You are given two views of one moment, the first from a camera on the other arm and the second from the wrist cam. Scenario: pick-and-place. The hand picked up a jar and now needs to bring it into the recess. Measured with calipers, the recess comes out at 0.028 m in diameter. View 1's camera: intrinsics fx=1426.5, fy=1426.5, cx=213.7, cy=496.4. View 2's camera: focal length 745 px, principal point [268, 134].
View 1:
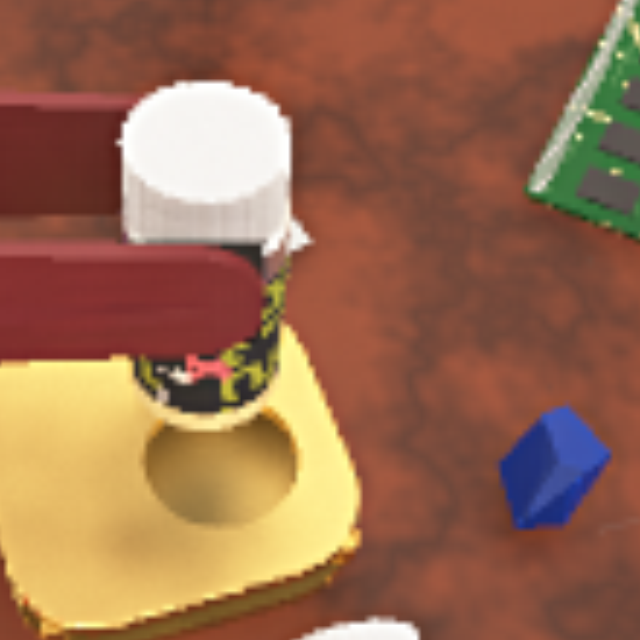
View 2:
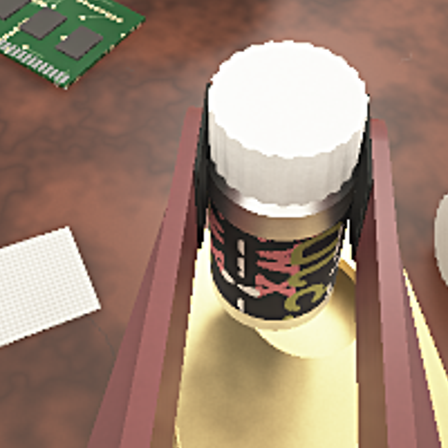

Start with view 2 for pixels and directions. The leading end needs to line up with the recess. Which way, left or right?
Right
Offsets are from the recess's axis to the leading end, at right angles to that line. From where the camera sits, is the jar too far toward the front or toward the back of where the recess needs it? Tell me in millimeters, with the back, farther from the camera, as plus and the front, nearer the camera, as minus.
-5 mm
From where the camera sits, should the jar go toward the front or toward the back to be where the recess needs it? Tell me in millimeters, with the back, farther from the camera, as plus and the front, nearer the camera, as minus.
+5 mm
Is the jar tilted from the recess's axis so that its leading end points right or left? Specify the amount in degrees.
Right, 5°
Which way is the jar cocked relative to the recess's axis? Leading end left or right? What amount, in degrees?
Right, 5°
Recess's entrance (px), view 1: [221, 457]
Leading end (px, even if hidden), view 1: [204, 377]
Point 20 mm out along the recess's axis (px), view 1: [223, 400]
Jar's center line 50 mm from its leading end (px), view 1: [206, 167]
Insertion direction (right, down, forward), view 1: [-0.01, 0.46, 0.89]
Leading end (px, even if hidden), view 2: [272, 278]
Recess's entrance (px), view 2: [306, 298]
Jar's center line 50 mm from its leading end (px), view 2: [286, 118]
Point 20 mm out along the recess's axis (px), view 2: [323, 251]
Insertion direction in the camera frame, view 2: [-0.13, 0.64, 0.76]
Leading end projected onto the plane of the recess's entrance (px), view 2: [265, 305]
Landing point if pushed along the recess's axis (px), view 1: [203, 413]
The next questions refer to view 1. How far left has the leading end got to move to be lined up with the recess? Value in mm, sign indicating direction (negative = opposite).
-3
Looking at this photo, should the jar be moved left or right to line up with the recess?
It should be moved right.
